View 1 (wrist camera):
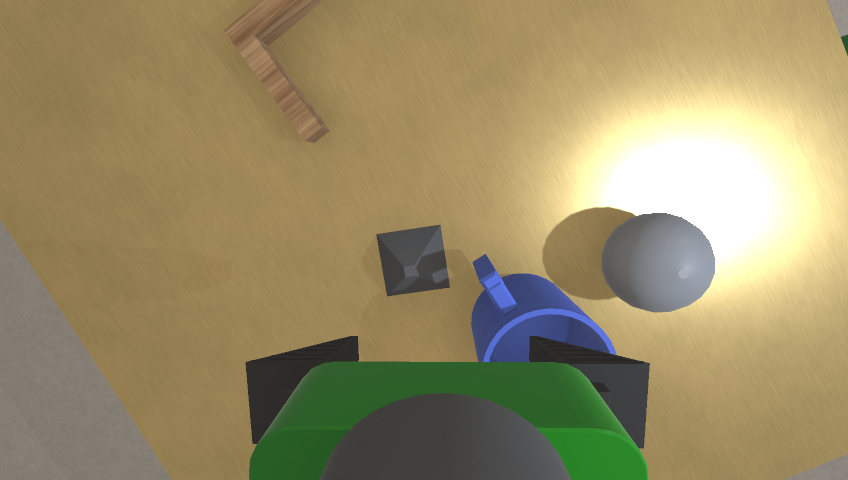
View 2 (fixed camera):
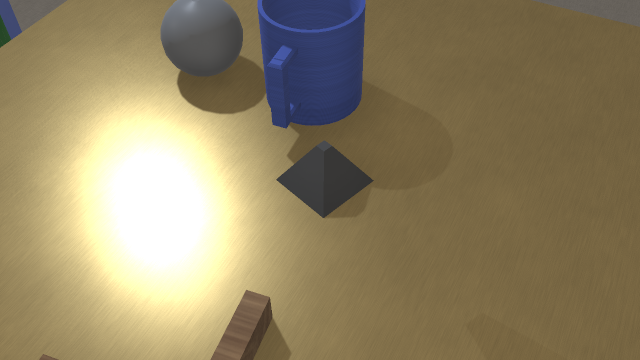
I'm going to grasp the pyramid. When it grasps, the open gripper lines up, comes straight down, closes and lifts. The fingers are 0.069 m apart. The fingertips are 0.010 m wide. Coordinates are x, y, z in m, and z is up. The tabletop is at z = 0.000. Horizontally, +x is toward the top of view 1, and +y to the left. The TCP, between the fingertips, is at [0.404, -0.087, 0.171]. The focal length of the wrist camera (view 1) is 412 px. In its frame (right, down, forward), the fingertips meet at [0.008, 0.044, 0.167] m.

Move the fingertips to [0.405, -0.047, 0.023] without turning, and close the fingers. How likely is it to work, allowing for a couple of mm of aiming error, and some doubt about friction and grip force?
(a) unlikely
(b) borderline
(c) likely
b

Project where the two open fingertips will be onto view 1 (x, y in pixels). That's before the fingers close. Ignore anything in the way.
[344, 266] and [434, 265]
